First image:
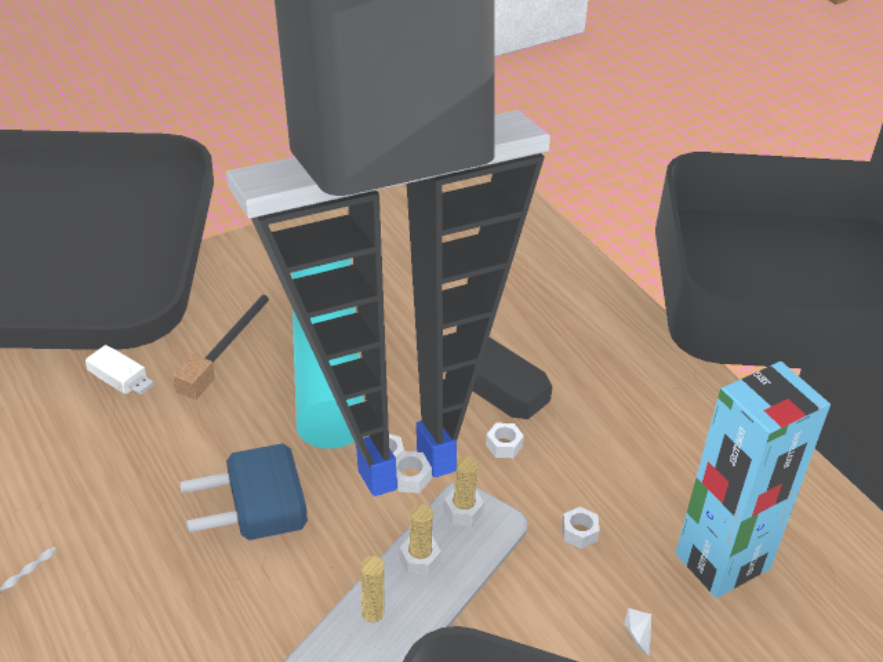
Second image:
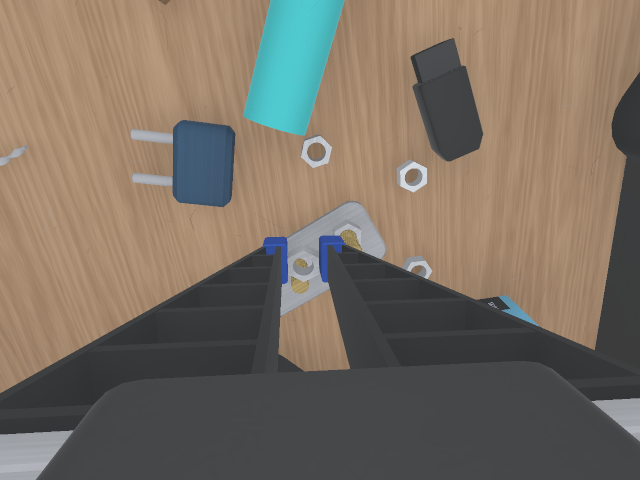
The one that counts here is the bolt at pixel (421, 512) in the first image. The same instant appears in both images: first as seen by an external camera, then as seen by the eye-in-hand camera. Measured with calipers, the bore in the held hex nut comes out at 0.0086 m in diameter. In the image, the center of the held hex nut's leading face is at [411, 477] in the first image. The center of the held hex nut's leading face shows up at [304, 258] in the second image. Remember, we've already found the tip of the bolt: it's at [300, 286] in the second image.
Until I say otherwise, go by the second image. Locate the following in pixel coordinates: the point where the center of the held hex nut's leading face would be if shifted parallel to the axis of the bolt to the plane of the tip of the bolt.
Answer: [303, 256]
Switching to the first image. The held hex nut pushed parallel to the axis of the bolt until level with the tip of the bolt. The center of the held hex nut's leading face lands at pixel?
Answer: [410, 481]
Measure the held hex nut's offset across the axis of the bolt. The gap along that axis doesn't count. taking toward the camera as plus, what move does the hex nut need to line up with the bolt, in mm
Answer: +14 mm
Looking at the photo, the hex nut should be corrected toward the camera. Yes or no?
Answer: Yes
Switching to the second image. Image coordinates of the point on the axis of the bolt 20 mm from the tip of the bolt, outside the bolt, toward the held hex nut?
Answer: [301, 309]
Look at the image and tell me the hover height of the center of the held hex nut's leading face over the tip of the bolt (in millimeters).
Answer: 2
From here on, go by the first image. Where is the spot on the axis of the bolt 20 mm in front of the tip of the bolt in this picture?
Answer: [423, 473]
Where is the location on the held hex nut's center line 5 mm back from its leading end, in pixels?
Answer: [410, 469]
